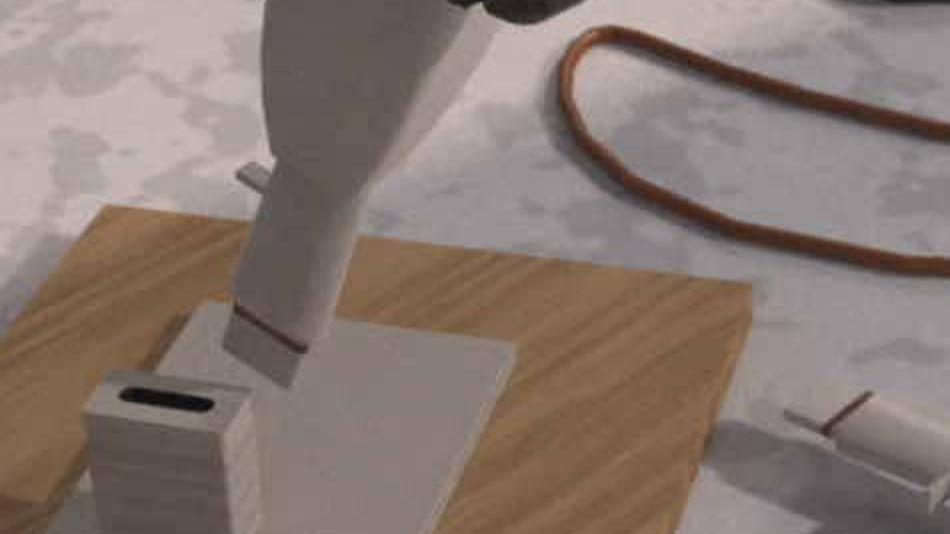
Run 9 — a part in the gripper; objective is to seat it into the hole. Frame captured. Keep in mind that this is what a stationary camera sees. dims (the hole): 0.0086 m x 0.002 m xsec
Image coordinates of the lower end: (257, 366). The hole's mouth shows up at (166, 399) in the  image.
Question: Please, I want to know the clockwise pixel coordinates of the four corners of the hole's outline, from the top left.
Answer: (126, 386), (215, 400), (206, 412), (117, 399)

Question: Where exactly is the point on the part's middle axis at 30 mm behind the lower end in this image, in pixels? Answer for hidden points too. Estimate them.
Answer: (353, 92)

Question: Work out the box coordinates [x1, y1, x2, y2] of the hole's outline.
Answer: [117, 386, 215, 412]

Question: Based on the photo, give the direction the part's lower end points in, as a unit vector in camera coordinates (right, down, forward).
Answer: [-0.23, 0.76, 0.60]

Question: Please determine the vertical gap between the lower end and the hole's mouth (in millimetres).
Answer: 1.8 mm

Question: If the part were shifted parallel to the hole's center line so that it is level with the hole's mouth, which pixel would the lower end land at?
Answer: (258, 383)

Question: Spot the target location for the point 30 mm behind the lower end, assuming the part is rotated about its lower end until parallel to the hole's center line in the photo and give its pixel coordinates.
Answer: (231, 63)

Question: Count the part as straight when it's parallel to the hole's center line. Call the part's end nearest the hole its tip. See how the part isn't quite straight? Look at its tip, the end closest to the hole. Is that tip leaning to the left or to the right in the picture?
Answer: Left

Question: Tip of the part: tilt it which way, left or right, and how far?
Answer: 19° to the right

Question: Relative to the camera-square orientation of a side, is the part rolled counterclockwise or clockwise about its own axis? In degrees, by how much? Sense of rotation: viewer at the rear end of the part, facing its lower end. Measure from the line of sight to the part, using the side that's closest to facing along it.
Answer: clockwise, 22°

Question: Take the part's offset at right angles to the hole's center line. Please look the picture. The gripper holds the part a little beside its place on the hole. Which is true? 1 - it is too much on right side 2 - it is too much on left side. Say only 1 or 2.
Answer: 1

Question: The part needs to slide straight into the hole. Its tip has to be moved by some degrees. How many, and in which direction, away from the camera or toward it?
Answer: 7 degrees, toward the camera.

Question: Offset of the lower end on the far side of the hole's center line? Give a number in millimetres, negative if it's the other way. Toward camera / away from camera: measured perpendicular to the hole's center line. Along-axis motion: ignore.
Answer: 1.2

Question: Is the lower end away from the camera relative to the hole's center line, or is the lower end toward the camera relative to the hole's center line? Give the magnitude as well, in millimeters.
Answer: away, 1.2 mm

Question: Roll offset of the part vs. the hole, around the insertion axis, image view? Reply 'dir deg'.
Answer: cw 14

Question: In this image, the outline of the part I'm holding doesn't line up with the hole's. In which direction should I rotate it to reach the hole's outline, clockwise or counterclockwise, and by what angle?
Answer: Counterclockwise, 14°.

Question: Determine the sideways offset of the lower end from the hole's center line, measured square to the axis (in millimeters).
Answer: 8.4 mm
